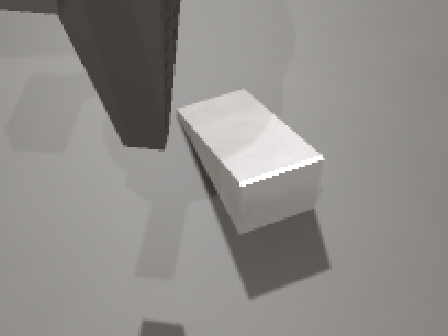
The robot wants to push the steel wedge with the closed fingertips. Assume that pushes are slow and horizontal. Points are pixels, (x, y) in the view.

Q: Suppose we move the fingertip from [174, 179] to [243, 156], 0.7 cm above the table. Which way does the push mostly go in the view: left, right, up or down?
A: right

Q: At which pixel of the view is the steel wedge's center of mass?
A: [252, 158]

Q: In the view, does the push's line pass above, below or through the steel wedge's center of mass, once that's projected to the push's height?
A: Above it

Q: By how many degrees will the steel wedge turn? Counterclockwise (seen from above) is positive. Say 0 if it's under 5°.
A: -29
